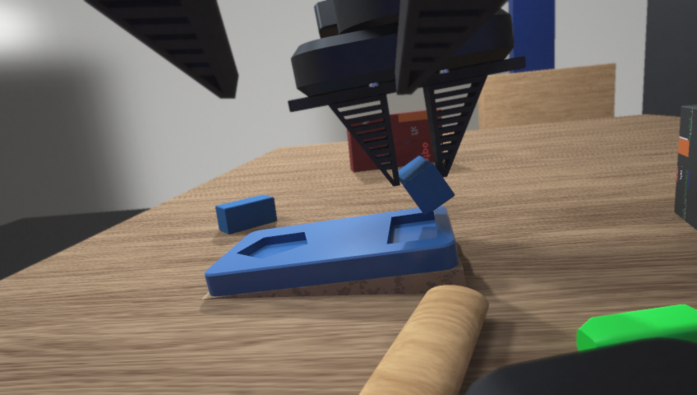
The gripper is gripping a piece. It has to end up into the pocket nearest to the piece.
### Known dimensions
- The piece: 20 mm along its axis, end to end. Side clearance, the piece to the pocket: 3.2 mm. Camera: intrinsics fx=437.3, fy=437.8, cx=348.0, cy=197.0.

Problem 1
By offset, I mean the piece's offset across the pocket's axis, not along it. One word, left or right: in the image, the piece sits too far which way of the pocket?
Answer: right

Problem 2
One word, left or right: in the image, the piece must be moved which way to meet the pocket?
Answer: left

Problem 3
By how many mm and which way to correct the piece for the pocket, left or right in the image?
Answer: 13.1 mm left

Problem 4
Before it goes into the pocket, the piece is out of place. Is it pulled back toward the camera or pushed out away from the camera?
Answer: Pushed out

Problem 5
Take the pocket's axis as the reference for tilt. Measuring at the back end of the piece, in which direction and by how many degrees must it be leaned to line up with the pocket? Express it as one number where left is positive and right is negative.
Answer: -26°

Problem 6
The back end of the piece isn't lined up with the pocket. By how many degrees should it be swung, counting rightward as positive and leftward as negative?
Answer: +26°
